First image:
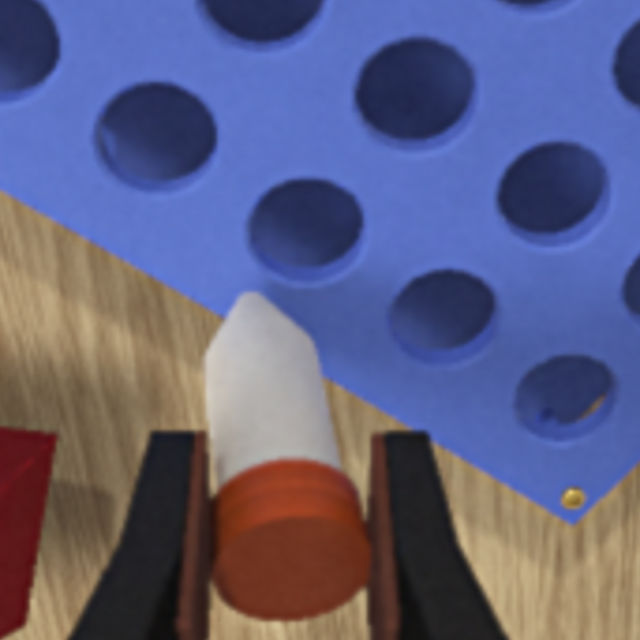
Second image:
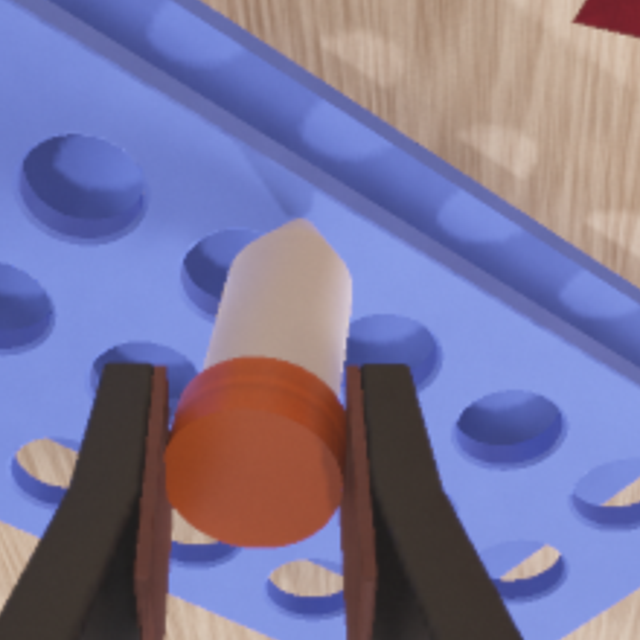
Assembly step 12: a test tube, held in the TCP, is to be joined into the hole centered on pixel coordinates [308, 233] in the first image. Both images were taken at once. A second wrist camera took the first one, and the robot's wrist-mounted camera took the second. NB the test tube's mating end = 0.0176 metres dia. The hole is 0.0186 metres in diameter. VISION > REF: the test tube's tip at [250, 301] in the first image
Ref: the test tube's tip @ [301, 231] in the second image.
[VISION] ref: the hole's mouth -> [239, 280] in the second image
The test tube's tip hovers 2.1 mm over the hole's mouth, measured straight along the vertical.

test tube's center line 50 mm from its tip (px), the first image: [286, 528]
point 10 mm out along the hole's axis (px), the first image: [310, 262]
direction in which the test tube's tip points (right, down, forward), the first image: [-0.13, -0.72, 0.68]
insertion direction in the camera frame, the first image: [-0.03, -0.63, 0.78]
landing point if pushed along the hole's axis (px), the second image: [301, 222]
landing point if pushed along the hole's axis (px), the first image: [250, 295]
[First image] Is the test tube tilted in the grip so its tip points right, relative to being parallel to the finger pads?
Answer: no
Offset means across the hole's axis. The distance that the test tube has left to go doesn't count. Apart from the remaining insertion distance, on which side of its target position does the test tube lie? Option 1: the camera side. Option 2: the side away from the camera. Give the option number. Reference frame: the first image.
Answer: 2
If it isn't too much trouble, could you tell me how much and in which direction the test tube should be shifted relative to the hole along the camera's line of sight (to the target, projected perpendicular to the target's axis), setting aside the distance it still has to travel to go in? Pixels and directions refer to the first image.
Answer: 11.2 mm toward the camera
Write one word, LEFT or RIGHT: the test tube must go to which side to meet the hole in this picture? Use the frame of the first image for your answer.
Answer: RIGHT
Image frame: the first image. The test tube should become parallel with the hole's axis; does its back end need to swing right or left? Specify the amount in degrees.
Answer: left, 6°
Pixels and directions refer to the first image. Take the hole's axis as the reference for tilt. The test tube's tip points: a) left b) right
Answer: a
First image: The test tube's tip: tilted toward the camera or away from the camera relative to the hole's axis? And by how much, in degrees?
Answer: toward, 8°
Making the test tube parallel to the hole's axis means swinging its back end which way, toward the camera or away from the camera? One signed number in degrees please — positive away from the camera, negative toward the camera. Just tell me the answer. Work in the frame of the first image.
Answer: -8
